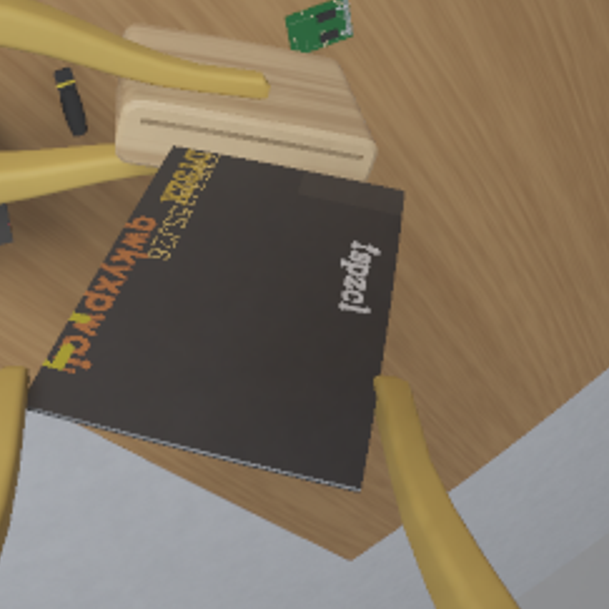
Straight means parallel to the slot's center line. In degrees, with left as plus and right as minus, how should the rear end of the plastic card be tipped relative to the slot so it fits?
-17°

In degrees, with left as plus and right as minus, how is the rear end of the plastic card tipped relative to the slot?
+17°

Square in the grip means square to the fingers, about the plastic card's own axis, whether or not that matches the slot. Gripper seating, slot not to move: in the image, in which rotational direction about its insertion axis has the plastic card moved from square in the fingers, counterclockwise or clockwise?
Counterclockwise

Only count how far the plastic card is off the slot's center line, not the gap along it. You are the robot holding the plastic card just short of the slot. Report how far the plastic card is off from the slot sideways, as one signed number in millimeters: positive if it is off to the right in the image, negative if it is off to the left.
+5.7 mm

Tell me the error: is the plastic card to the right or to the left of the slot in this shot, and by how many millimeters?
To the right, 5.7 millimeters

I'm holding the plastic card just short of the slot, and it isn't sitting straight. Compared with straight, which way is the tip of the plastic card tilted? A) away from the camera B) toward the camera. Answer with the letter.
A

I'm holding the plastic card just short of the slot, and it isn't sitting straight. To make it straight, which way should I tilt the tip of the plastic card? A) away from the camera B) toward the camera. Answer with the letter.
B

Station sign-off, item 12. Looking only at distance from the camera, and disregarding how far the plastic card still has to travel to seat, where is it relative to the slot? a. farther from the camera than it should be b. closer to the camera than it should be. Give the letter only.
a

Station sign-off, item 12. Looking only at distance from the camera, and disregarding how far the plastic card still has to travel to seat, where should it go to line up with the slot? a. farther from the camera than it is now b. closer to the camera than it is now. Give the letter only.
b

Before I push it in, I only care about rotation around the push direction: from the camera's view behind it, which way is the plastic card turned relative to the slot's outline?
Counterclockwise
